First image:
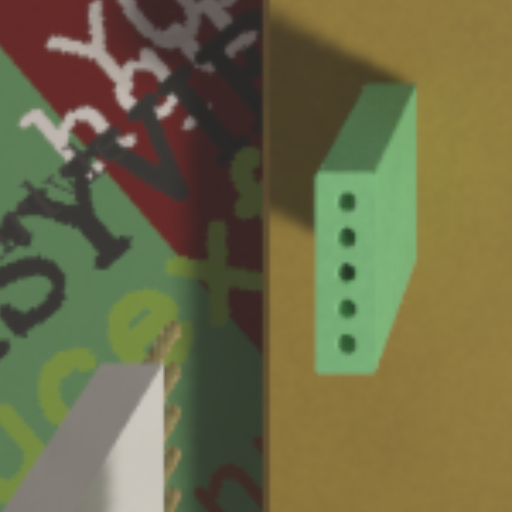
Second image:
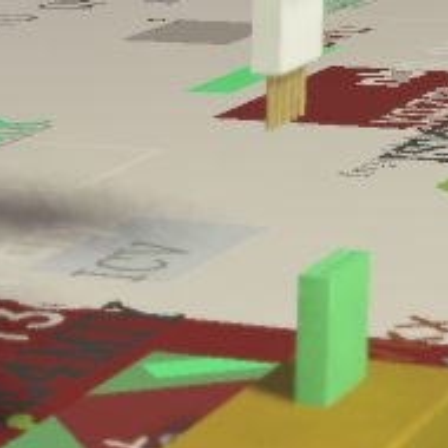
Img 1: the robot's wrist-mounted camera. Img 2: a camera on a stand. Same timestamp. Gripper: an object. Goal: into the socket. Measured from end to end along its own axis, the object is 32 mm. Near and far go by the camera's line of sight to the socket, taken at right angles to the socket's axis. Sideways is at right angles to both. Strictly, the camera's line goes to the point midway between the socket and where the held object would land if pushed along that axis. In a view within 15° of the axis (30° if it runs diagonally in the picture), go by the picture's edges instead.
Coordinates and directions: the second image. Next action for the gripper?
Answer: Move the object 6 mm to the right and 2 mm nearer to the camera. Then slide it straight in.
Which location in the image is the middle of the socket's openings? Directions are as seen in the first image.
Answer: [345, 273]
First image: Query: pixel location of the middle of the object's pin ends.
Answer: [172, 412]
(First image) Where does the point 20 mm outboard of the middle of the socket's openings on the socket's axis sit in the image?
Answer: [266, 450]
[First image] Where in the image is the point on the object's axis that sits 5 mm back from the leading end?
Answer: [143, 464]
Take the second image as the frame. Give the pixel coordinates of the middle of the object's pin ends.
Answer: [285, 122]
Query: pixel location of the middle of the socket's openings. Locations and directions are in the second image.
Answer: [335, 262]
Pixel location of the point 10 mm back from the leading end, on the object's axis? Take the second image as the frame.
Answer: [287, 35]
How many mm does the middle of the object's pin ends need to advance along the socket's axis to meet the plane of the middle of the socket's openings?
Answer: 16 mm
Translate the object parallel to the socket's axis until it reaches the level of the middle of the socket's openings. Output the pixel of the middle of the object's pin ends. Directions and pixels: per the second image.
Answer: [281, 258]
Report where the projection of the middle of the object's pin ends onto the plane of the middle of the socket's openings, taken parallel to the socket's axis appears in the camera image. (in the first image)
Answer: [250, 273]
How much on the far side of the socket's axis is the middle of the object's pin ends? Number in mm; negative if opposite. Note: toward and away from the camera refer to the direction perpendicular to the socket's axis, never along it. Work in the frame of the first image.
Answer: 3
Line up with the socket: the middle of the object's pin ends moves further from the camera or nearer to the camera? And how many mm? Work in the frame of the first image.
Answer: Nearer, 3 mm
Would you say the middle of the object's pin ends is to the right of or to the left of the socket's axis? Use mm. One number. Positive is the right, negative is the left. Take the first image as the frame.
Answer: -6
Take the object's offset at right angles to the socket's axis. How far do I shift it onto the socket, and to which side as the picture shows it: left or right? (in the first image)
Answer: 6 mm to the right
